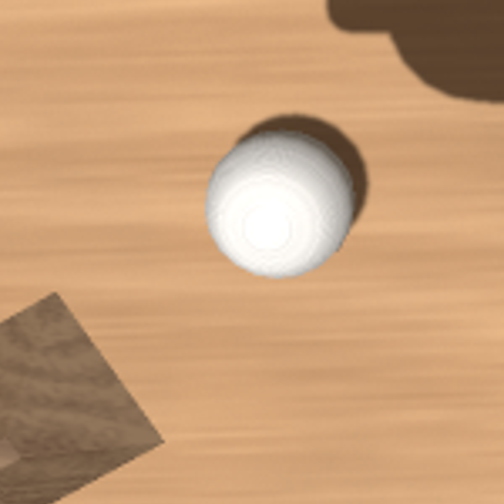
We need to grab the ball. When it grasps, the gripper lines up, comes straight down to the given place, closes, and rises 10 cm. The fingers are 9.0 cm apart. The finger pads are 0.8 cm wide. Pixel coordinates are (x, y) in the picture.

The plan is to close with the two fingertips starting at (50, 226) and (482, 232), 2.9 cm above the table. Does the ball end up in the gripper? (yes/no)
no
